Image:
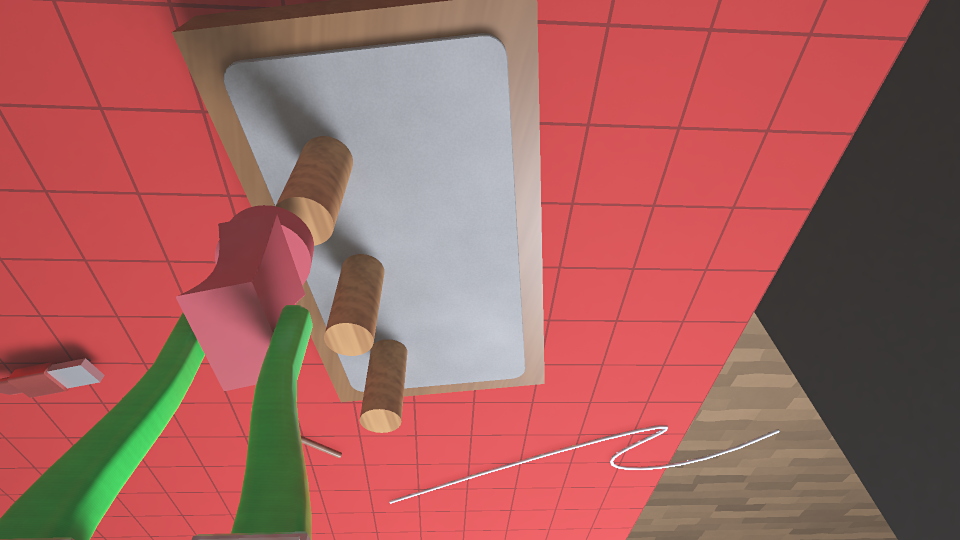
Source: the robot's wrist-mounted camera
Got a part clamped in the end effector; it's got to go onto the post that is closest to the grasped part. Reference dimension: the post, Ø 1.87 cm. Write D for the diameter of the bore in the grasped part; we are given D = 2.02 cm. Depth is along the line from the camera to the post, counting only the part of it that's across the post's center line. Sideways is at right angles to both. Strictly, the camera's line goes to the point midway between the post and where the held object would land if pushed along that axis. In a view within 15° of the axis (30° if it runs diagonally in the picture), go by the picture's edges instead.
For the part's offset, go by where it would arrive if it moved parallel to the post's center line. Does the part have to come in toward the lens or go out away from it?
in
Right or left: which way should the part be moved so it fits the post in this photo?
right
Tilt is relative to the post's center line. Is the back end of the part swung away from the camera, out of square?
No
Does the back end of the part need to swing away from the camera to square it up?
Yes
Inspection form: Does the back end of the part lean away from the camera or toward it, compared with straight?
The back end leans 13° toward the camera.
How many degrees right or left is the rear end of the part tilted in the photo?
3° right.
